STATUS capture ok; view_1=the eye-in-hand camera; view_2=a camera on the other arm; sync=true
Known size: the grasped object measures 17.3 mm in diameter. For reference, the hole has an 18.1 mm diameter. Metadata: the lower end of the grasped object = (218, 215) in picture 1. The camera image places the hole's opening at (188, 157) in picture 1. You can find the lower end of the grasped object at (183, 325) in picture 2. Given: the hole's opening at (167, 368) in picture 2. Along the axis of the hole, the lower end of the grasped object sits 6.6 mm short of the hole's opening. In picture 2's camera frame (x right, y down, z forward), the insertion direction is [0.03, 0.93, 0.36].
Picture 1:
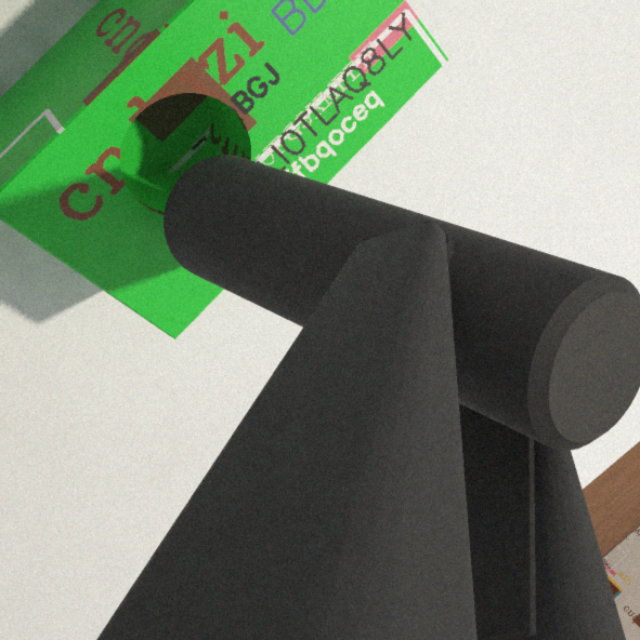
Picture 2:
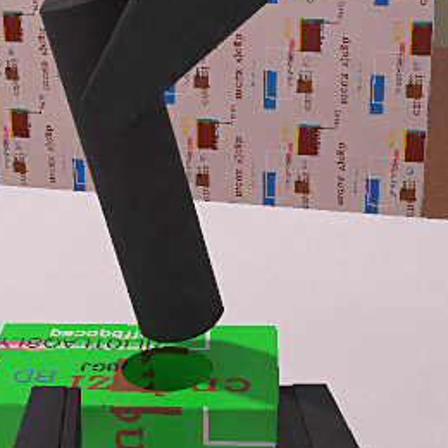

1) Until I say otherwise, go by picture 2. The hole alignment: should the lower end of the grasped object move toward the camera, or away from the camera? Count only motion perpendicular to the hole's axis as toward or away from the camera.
Toward
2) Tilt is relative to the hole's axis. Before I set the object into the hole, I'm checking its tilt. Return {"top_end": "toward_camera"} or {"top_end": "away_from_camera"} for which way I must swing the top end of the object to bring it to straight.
{"top_end": "toward_camera"}
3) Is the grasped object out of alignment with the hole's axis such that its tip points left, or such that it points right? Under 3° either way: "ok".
Right
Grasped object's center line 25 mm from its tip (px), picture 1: (326, 258)
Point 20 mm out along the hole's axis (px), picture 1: (241, 213)
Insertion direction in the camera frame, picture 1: [-0.56, -0.47, 0.68]
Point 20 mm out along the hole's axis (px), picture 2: (164, 275)
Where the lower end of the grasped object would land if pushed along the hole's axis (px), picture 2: (184, 354)
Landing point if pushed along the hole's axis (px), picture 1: (202, 197)
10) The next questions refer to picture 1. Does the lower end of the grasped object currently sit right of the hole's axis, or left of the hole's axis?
Right
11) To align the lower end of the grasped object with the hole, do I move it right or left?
Left
